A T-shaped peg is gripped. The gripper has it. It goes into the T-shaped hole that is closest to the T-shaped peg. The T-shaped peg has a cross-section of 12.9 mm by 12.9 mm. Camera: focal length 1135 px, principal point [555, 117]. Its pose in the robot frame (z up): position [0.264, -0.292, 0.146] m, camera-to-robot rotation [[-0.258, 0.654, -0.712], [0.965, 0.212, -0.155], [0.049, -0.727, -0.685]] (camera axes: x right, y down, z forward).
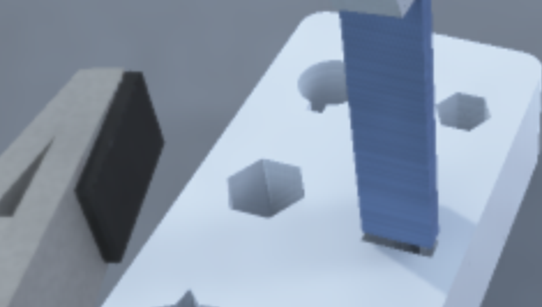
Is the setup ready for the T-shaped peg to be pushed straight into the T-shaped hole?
Yes. It's lined up and straight, so guide it straight in.
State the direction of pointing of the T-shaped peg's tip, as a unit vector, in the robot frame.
[0.00, 0.00, -1.00]
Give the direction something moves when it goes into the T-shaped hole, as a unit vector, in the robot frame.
[0.00, 0.00, -1.00]
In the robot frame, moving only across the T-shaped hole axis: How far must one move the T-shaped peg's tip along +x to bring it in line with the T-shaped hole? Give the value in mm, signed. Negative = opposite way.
0
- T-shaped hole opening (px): [409, 222]
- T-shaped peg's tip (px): [409, 214]
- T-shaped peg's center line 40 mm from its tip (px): [399, 39]
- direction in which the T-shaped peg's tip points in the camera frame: [-0.05, 0.73, 0.69]
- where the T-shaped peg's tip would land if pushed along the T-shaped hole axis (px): [409, 221]
